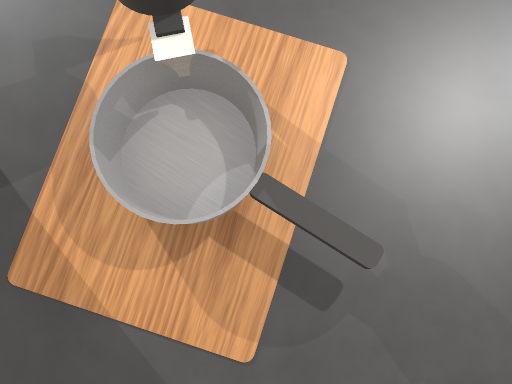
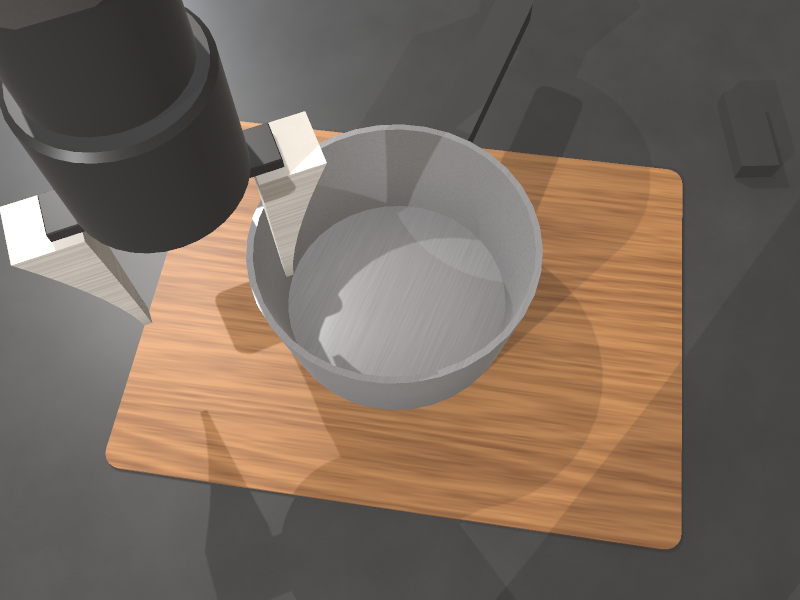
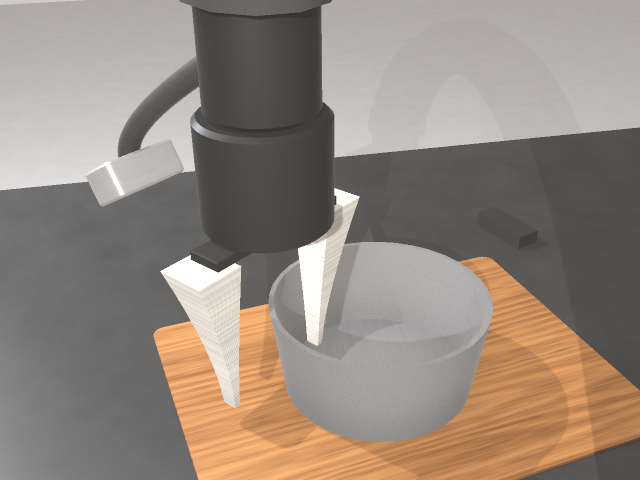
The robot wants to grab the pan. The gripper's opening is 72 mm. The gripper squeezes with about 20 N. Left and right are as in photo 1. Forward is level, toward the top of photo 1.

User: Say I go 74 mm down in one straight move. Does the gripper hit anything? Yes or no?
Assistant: Yes
